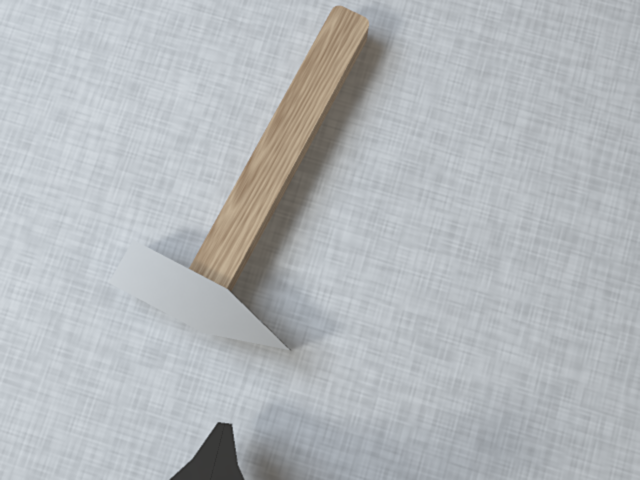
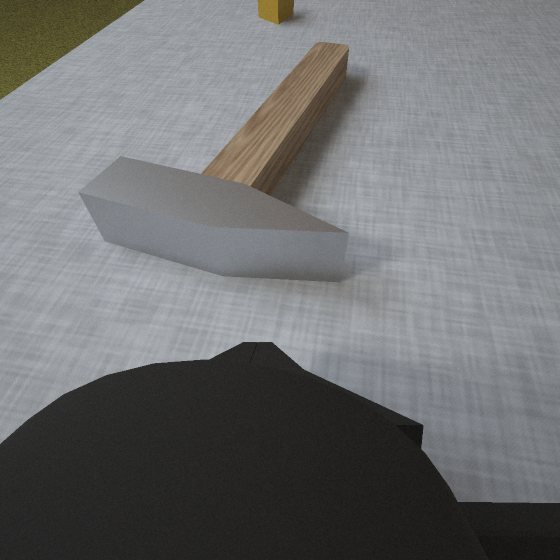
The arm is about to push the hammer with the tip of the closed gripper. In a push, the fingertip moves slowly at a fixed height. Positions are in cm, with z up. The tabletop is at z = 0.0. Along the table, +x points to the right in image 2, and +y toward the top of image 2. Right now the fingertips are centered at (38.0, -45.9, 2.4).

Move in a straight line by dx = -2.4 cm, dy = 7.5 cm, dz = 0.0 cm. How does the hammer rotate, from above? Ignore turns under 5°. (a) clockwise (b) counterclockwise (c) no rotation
c

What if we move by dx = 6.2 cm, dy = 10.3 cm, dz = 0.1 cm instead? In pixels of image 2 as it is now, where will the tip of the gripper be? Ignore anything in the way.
(389, 171)

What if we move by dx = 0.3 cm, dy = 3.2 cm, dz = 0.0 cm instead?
(270, 286)

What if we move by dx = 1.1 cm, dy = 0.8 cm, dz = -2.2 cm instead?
(291, 369)

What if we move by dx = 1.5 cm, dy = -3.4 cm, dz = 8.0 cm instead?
(344, 299)

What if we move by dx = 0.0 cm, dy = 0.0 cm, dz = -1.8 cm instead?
(261, 385)

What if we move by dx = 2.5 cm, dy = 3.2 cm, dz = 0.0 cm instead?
(327, 285)

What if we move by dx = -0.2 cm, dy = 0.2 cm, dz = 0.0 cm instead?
(252, 356)
